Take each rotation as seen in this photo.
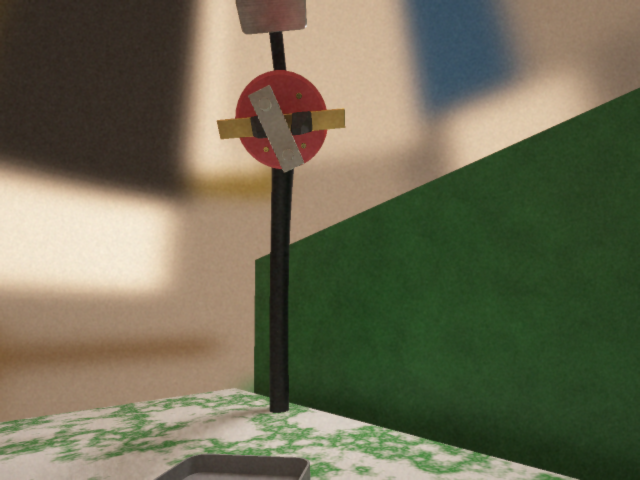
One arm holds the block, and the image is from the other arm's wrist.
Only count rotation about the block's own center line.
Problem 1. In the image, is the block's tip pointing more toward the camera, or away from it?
Toward
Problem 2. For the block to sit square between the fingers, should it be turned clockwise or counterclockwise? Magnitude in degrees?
19° clockwise
